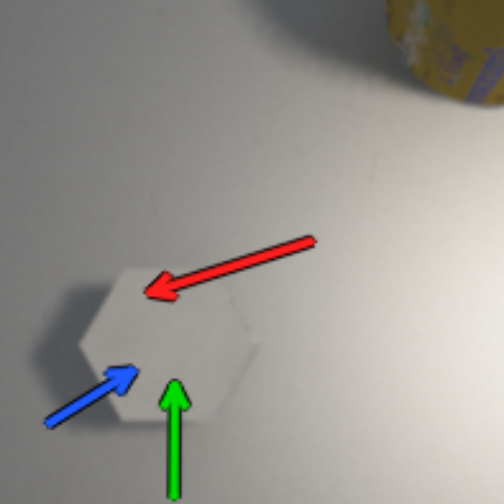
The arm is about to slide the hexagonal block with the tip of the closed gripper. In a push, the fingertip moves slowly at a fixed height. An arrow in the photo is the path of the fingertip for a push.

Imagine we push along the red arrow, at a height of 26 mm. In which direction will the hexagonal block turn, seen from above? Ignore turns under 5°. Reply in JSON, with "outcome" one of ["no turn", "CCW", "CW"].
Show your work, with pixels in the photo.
The push goes from (311, 241) to (150, 292).
In the photo, it goes mostly left.
The center of mass is at (176, 346).
The push's line passes above the center of mass.
Pushing left, above the center of mass, turns it counterclockwise.
Answer: {"outcome": "CCW"}
